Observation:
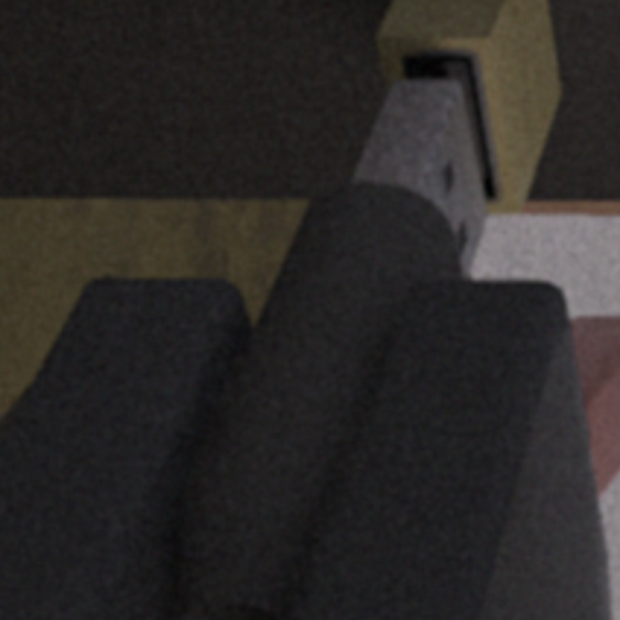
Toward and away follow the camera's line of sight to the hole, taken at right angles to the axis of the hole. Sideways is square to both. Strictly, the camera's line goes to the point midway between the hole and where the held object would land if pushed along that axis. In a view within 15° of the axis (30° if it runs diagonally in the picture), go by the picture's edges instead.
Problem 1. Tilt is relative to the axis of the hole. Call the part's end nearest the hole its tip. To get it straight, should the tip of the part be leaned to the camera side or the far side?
Lean it 3° to the far side.
